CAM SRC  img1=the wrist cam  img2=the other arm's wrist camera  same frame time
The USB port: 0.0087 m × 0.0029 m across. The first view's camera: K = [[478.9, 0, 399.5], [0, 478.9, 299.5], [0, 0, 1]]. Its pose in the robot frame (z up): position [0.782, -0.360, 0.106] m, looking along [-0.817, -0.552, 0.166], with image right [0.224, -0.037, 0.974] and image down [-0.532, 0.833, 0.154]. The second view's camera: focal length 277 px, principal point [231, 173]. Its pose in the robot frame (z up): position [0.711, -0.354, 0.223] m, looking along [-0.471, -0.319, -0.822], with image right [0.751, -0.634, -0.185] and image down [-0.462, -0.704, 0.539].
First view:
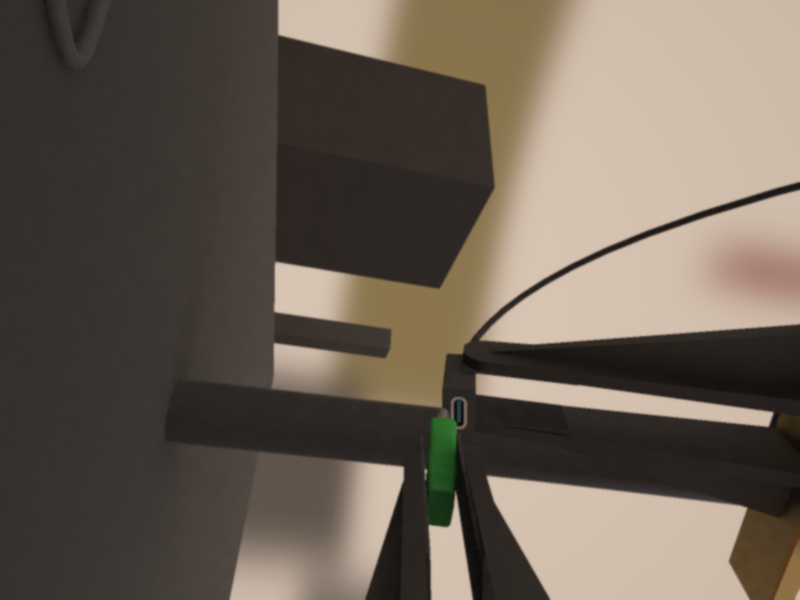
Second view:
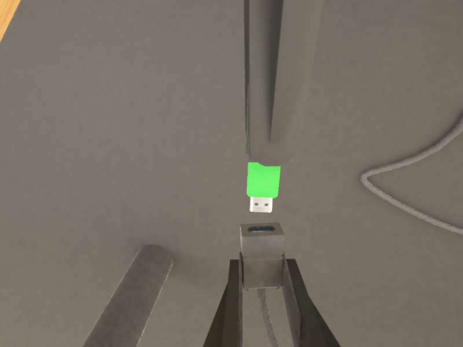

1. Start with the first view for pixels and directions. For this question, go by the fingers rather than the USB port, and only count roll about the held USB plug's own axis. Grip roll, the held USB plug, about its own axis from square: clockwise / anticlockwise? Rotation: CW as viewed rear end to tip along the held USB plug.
clockwise
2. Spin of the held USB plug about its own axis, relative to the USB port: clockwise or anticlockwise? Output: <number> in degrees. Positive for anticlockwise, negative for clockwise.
-4
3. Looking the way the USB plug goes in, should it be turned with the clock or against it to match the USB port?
Against it
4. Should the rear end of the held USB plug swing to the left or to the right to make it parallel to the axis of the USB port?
left
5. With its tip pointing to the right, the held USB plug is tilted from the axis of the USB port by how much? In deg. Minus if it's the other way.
-2
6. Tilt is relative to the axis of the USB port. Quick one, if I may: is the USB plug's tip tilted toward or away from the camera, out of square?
Away
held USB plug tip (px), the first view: [442, 422]
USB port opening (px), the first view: [458, 413]
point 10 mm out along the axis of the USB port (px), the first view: [457, 434]
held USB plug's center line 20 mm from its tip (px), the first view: [441, 467]
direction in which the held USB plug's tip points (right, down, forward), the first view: [0.10, -0.26, 0.96]
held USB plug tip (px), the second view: [260, 211]
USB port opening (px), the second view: [261, 229]
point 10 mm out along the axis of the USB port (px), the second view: [261, 204]
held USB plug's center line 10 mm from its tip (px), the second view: [262, 186]
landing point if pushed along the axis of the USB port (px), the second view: [260, 223]
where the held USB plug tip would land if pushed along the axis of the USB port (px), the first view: [443, 411]
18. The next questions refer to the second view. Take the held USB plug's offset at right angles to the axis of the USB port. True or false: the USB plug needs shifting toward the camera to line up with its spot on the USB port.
True
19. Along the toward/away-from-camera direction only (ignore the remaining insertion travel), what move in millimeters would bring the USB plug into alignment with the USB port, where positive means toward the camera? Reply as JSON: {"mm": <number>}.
{"mm": 4}
